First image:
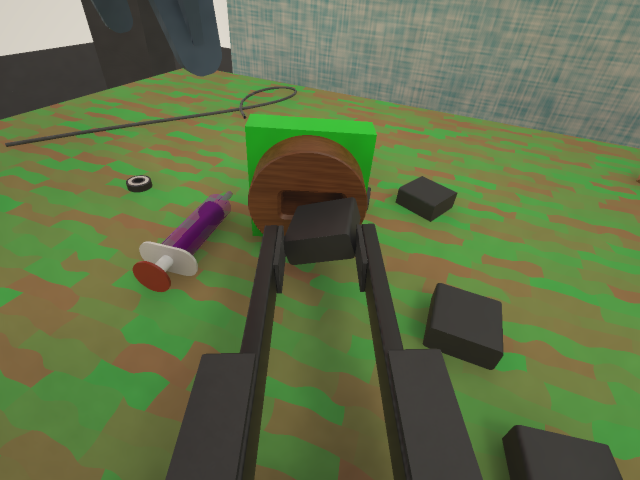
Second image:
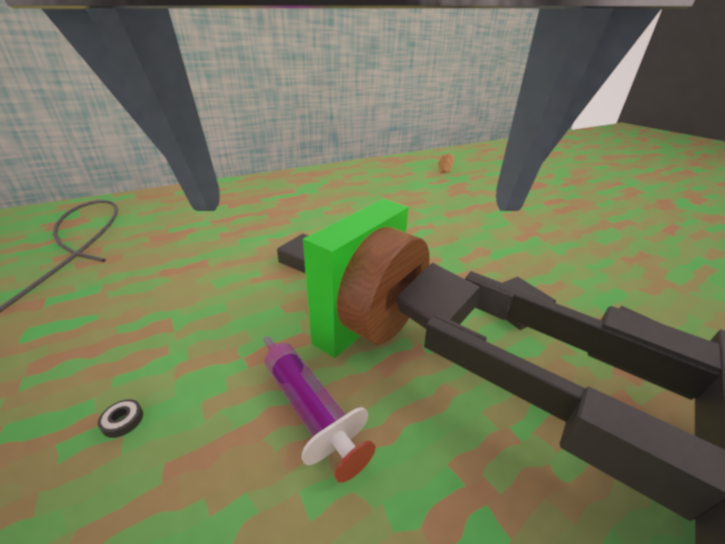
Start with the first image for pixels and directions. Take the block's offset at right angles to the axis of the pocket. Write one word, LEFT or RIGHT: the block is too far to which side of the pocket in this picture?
RIGHT
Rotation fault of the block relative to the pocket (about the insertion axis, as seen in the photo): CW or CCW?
CCW
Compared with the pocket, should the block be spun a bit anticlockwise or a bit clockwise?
clockwise
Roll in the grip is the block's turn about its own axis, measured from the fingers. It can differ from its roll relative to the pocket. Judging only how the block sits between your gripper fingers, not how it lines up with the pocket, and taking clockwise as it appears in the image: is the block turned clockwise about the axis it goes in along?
No
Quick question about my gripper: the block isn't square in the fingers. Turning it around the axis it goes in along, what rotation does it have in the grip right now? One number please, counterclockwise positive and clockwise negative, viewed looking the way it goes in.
16°
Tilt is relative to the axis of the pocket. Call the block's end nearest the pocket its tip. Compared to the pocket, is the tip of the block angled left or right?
Right.
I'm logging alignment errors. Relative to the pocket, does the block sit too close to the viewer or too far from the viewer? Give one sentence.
It sits too far from the viewer.
